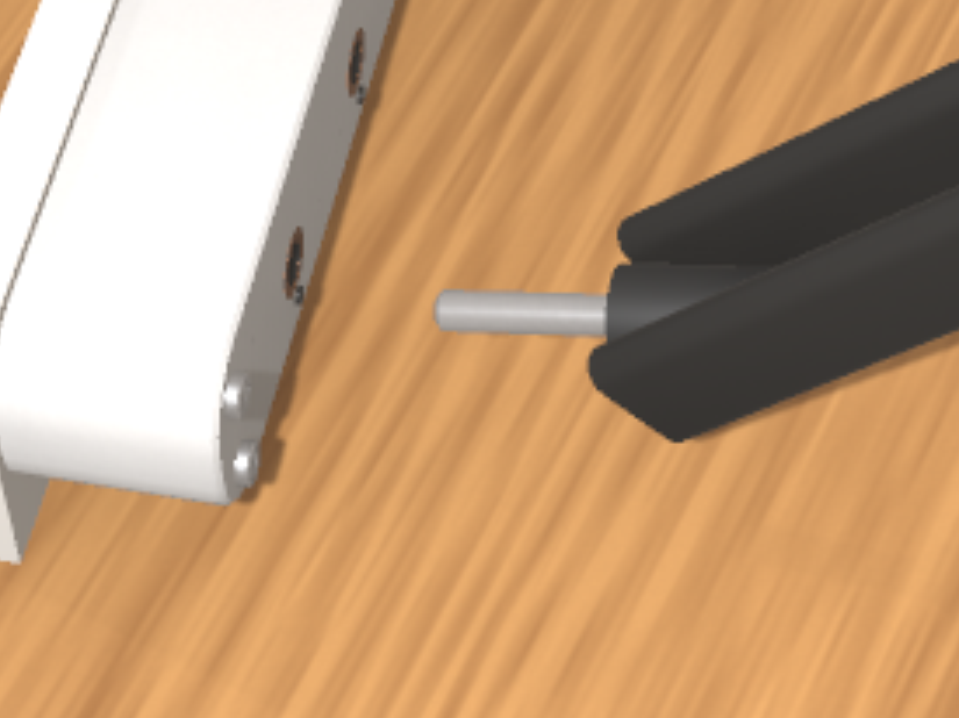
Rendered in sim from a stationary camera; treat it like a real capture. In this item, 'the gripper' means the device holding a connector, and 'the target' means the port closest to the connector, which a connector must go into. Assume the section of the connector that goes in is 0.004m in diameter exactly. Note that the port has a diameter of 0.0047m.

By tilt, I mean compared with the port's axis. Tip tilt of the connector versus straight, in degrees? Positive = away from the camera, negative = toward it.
+10°
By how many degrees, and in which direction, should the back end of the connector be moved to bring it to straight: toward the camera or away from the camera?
10°, away from the camera
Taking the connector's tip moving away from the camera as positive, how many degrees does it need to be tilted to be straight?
-10°
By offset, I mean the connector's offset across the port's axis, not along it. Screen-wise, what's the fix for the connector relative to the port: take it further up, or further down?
Take it further up on the screen.
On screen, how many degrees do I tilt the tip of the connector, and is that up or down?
6°, up
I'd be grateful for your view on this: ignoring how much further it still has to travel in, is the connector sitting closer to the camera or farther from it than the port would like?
closer
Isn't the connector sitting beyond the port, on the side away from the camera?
No
